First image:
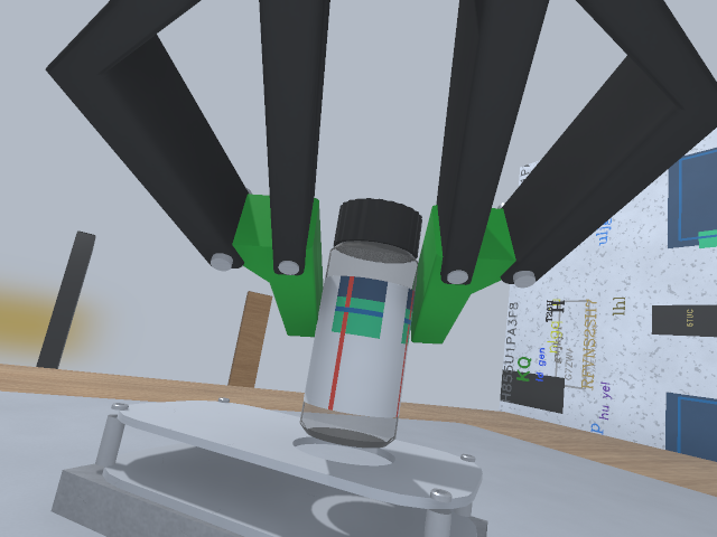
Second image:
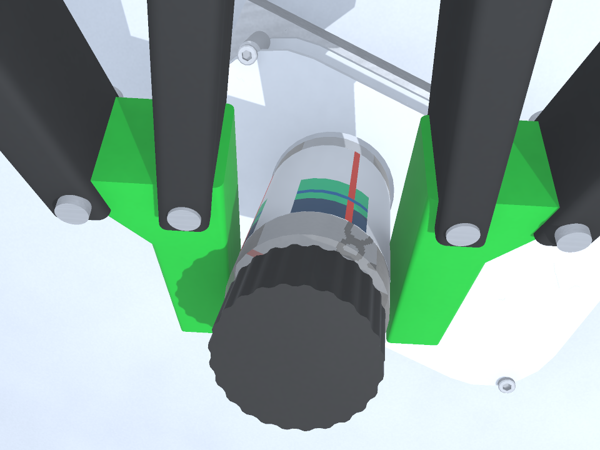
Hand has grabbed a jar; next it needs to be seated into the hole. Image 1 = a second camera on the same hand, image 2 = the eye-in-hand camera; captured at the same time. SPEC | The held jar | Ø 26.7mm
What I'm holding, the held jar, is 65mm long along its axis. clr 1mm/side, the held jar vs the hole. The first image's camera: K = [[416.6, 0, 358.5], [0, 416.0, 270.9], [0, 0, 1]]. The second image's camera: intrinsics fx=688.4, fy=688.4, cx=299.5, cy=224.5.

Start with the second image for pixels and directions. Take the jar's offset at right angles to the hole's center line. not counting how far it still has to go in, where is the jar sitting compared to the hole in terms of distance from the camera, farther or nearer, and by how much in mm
nearer, 1.7 mm
